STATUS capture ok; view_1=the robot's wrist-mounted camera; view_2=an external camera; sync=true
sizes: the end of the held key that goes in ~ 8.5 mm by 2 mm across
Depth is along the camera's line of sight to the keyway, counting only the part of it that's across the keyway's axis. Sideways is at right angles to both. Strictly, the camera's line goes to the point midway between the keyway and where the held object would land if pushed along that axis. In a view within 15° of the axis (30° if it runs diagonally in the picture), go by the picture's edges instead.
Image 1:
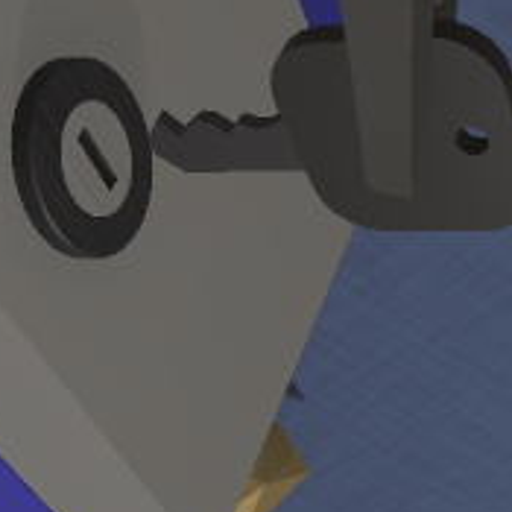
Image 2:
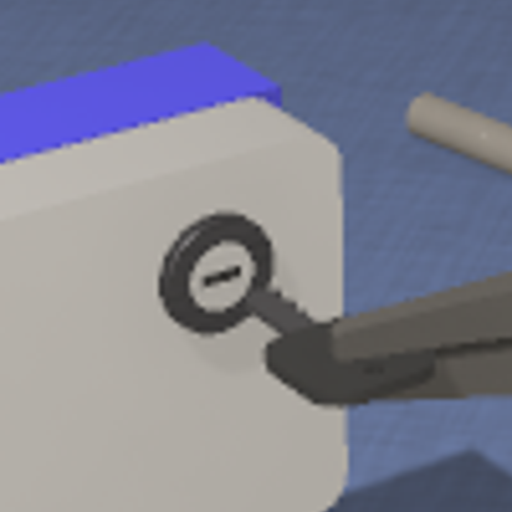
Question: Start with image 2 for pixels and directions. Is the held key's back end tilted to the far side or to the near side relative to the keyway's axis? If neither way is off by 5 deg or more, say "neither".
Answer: neither

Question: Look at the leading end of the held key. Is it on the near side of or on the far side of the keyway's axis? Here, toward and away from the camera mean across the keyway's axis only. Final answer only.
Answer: far side

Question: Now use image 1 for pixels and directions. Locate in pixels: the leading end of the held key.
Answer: (154, 141)

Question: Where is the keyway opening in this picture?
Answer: (97, 159)

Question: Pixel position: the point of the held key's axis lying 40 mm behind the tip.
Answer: (452, 133)

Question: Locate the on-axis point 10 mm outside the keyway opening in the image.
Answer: (162, 158)

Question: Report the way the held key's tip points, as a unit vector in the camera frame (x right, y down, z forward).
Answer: [-0.93, -0.08, 0.37]

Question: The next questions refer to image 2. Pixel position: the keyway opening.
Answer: (221, 276)

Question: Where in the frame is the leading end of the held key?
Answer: (255, 294)

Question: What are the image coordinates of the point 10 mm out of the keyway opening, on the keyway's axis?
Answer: (248, 295)

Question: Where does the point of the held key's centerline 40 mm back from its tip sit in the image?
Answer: (367, 371)

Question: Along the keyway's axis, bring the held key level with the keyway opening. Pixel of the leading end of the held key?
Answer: (231, 277)

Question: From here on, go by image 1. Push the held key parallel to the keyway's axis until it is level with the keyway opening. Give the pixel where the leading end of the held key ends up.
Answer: (91, 143)
